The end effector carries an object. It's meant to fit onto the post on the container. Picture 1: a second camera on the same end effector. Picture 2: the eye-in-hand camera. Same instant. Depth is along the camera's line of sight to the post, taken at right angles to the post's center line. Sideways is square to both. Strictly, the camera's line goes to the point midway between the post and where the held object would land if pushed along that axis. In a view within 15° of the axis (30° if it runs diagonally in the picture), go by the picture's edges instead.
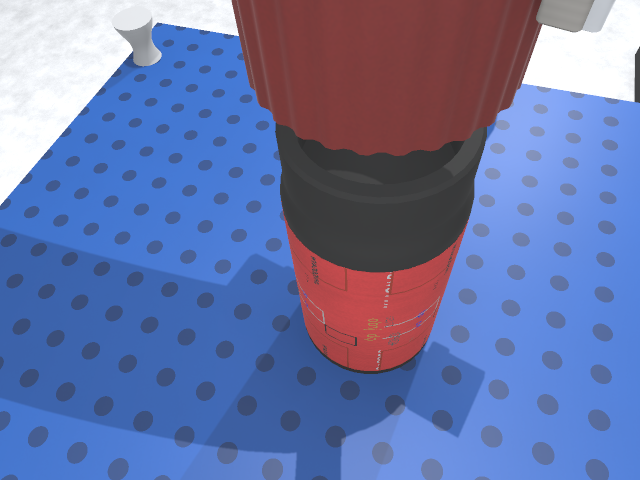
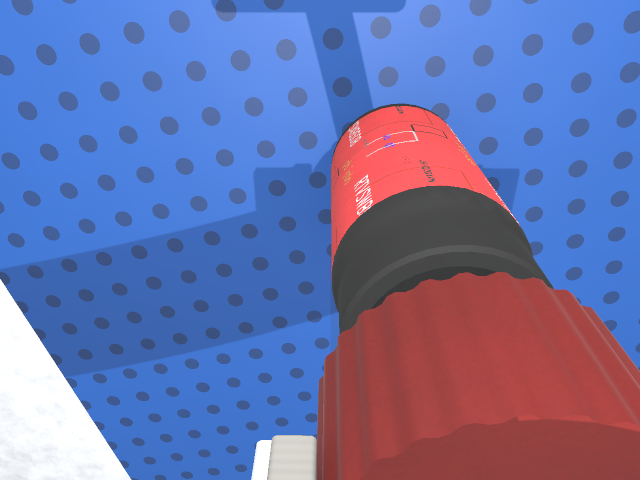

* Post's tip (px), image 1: (379, 117)

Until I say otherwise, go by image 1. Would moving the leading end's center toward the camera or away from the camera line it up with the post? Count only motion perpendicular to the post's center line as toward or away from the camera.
Toward

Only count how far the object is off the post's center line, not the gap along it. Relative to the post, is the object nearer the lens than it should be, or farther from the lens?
Farther
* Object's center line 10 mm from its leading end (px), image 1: (384, 13)

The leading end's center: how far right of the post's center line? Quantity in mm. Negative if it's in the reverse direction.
0

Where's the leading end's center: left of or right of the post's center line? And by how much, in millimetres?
0 mm

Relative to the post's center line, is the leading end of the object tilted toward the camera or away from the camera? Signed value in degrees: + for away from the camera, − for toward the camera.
0
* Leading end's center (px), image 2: (463, 393)
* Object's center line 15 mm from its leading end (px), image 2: (483, 457)
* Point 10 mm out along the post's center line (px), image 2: (459, 373)
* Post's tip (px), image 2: (449, 342)
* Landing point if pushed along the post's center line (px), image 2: (446, 338)
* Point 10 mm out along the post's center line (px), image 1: (381, 84)
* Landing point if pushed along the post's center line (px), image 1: (378, 113)
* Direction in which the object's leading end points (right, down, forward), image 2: [0.02, -0.50, 0.87]
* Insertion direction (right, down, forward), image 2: [0.02, -0.50, 0.87]
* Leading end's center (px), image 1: (382, 55)

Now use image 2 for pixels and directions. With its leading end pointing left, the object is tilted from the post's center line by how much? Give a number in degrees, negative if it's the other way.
0
